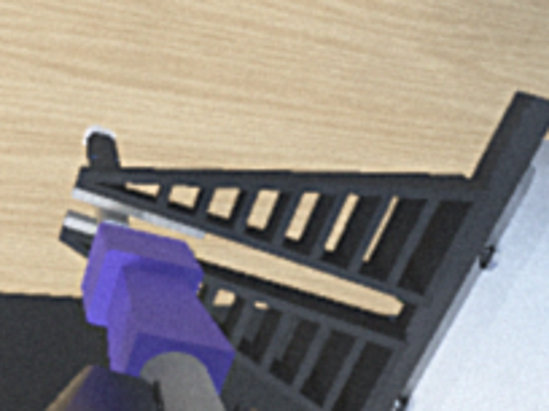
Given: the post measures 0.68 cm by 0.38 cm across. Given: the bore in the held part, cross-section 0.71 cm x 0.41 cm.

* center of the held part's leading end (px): [133, 265]
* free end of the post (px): [115, 231]
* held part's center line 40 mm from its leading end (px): [178, 391]
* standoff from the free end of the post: 26.4 mm
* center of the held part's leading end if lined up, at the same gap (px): [122, 279]
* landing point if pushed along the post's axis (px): [124, 219]
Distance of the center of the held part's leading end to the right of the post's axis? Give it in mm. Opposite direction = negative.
2.1
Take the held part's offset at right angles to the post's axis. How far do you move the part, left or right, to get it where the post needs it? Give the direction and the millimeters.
2.1 mm left
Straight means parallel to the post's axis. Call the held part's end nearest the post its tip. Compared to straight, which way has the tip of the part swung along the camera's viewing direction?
Toward the camera
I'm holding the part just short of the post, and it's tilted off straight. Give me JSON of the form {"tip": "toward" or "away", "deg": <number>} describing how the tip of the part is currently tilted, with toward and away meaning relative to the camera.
{"tip": "toward", "deg": 4}
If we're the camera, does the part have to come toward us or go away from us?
away from us
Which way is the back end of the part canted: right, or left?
It's canted right.
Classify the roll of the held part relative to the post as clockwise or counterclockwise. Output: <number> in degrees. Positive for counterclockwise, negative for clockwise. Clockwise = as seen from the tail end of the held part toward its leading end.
2
